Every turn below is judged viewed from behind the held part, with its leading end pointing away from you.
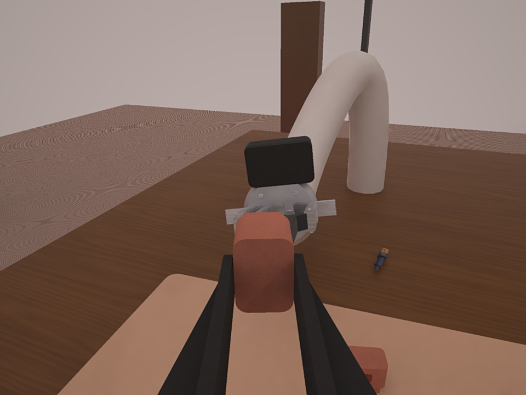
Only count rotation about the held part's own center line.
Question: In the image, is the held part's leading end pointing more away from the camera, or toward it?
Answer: away
